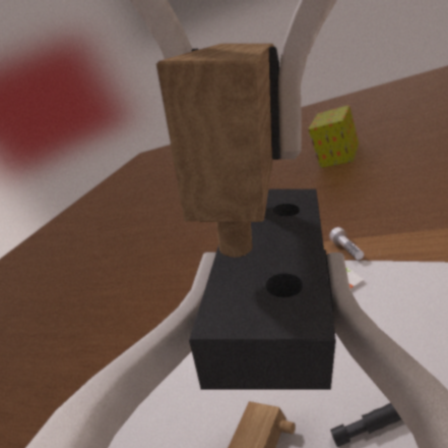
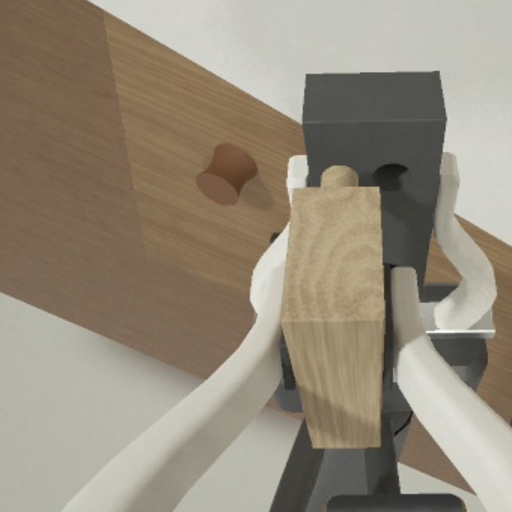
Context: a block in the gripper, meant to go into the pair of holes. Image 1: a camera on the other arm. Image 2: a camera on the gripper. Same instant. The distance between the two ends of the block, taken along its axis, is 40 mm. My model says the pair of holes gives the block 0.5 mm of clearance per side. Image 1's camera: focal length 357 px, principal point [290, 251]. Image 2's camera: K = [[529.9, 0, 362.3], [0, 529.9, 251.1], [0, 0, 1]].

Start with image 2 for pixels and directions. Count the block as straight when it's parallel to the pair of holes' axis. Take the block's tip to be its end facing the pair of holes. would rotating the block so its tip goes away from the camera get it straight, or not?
no
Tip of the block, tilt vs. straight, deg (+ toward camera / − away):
-2°
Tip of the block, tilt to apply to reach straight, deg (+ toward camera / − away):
2°
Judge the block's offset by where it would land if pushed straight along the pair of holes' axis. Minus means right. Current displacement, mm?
11.3 mm
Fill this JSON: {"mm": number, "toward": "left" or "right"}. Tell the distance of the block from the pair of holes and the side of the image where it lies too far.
{"mm": 11.3, "toward": "left"}
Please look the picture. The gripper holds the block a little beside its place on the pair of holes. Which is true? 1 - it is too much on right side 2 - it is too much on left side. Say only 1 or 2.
2
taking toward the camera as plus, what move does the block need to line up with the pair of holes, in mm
-5.5 mm
